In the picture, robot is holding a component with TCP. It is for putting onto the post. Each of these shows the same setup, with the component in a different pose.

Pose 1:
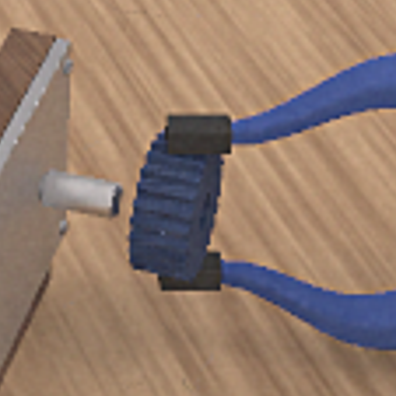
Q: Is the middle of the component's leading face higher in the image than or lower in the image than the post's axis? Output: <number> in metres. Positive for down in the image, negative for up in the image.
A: -0.002
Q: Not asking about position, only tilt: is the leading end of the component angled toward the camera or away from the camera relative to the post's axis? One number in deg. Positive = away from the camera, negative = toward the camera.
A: 2
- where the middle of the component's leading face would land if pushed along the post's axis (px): (124, 195)

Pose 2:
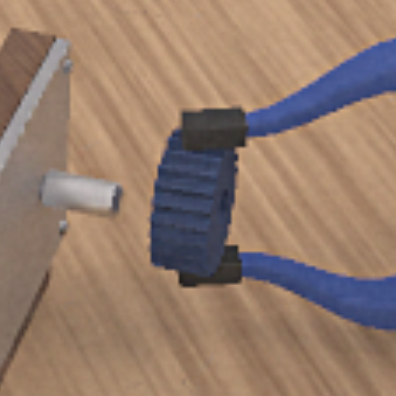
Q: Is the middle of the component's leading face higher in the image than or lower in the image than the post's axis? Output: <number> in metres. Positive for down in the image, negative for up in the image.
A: -0.004
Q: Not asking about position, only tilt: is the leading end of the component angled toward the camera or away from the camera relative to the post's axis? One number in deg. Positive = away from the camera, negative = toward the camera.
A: 1
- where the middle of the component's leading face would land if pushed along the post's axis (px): (127, 190)

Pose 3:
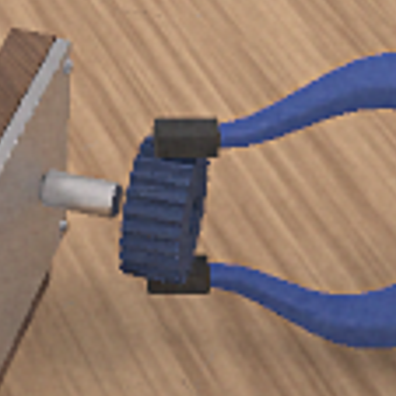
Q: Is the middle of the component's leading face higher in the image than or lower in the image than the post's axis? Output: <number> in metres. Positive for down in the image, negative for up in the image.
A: 0.000
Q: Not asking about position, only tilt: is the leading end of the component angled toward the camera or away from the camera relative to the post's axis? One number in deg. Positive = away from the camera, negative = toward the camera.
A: 0
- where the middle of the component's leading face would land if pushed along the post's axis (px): (122, 201)

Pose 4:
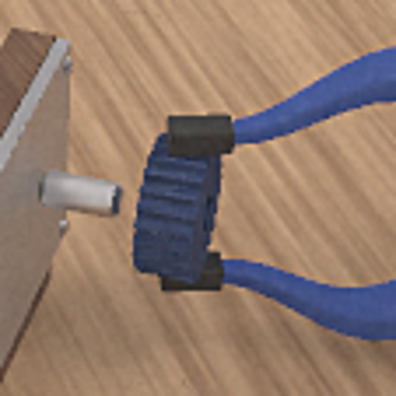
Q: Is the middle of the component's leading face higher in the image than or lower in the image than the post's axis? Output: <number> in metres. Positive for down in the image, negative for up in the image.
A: -0.001
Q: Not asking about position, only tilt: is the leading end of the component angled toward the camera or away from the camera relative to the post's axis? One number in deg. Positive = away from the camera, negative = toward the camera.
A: 0
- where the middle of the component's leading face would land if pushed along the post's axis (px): (124, 197)

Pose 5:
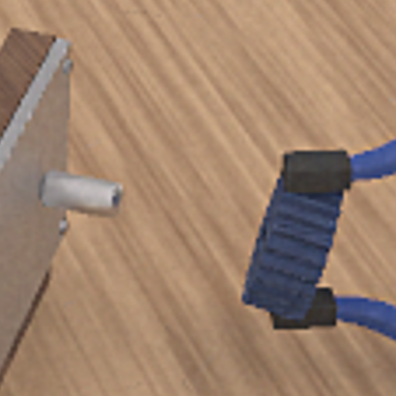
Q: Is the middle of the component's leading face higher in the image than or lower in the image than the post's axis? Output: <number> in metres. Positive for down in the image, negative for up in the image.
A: 0.001
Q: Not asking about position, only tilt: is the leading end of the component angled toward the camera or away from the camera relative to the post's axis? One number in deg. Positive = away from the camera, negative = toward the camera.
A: -12
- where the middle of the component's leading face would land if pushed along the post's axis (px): (121, 207)

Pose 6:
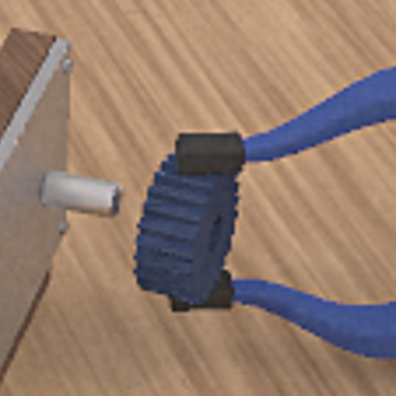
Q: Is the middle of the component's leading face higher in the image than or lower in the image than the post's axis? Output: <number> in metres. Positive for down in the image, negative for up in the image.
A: 0.003
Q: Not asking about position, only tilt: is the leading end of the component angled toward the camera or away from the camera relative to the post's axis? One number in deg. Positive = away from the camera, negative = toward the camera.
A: 7
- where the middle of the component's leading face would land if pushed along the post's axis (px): (118, 212)
